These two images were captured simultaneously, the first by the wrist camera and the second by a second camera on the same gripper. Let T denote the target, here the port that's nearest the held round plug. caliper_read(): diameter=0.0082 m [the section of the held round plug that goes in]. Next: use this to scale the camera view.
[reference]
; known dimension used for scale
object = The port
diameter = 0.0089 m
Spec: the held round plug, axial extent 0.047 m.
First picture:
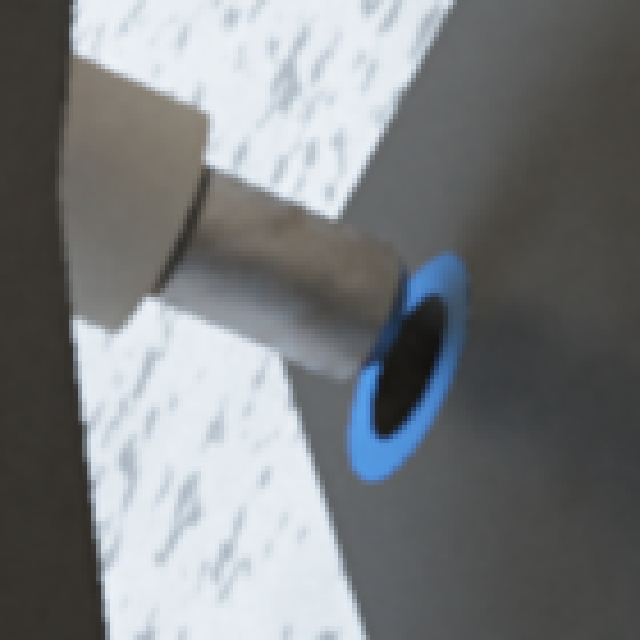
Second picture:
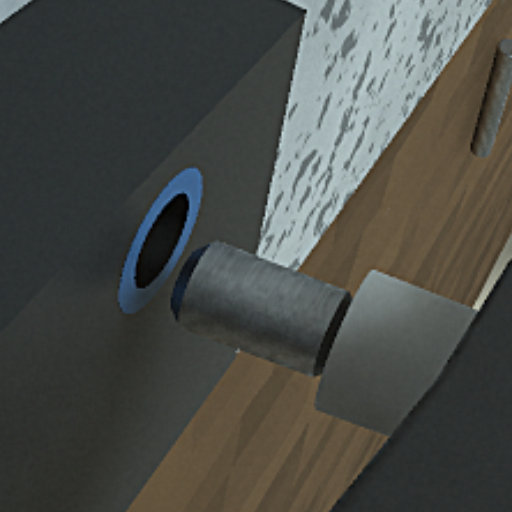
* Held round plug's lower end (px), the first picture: [385, 320]
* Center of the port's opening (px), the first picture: [408, 366]
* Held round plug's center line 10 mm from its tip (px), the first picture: [224, 250]
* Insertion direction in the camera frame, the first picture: [0.90, 0.41, 0.16]
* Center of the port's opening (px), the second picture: [161, 240]
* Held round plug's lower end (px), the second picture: [186, 279]
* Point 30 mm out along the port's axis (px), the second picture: [492, 381]
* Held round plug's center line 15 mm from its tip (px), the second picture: [356, 343]
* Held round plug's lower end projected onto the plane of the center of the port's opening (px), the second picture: [153, 265]
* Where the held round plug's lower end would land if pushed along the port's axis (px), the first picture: [430, 340]

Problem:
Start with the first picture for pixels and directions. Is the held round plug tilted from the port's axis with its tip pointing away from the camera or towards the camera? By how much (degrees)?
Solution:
2.5 deg towards

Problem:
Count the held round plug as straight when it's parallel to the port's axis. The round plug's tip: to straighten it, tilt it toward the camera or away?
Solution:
Away, by 2.5°.

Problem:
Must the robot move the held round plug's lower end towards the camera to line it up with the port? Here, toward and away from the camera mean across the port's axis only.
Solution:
No

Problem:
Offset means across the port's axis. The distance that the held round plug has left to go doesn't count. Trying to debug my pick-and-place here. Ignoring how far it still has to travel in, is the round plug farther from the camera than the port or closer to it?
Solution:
Closer

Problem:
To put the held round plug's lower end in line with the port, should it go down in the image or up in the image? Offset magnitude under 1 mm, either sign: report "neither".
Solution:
Down

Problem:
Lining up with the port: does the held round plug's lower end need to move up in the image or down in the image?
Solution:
Down

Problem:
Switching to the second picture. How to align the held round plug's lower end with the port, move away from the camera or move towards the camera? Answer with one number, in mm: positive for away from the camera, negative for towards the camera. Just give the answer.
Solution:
-1.0

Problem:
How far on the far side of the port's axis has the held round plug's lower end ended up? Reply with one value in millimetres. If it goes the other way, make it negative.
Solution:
1.0
